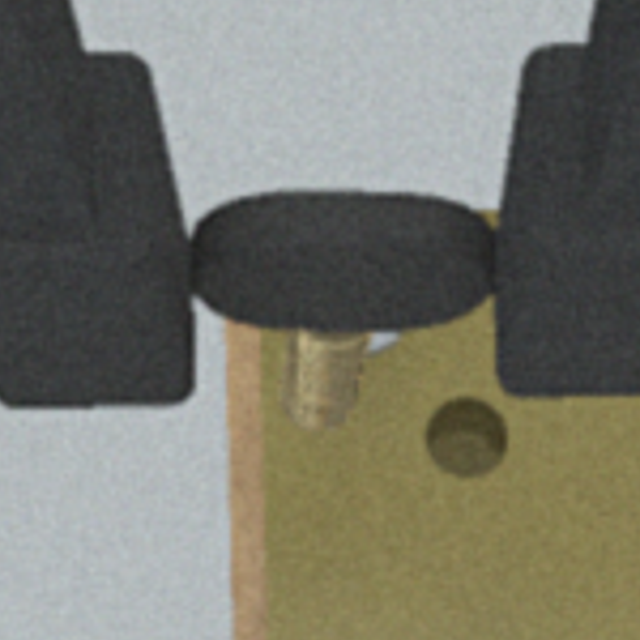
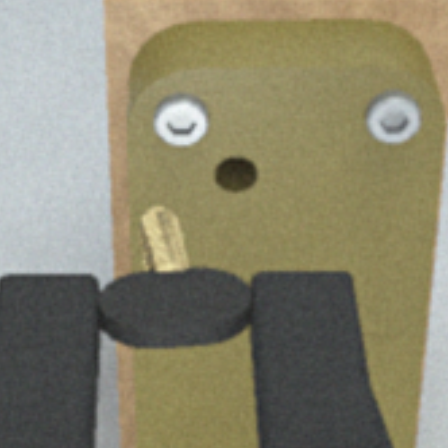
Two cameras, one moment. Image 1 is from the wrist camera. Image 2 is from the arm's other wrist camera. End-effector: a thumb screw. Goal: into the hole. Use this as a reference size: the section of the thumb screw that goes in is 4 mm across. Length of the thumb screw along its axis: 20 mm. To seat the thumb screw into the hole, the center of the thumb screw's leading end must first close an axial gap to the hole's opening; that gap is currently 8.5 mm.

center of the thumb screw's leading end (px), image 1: (317, 397)
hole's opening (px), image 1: (466, 437)
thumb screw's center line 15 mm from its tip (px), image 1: (343, 268)
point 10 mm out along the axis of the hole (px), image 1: (475, 388)
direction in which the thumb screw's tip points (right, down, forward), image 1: [-0.14, 0.23, 0.96]
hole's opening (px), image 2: (236, 174)
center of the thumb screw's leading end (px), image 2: (158, 224)
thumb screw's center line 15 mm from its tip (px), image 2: (175, 306)
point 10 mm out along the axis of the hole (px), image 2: (240, 233)
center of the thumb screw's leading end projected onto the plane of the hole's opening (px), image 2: (158, 174)
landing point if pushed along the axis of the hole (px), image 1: (320, 439)
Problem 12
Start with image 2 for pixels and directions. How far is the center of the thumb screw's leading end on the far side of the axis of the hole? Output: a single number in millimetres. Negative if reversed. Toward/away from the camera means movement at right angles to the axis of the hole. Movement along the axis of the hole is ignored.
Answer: -0.3
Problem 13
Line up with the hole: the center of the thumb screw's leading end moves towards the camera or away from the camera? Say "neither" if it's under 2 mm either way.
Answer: neither
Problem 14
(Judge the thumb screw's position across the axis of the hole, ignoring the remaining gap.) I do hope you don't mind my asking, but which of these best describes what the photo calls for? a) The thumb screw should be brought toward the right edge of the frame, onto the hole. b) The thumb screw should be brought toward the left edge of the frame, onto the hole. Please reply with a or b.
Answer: a
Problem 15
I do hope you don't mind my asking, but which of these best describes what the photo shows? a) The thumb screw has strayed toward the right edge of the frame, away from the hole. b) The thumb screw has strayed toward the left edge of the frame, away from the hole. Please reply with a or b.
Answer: b
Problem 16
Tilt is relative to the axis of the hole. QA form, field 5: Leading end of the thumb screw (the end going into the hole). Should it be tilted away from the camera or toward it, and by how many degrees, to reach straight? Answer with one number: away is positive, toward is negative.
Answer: -7°
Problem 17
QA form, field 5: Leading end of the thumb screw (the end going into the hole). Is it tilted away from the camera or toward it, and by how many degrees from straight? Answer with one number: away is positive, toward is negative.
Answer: 7°
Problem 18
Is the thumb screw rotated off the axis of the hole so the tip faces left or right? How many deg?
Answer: 6° left
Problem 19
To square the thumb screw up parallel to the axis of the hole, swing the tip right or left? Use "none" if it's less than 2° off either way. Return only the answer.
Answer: right
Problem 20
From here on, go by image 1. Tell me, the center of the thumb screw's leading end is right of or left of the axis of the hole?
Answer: left
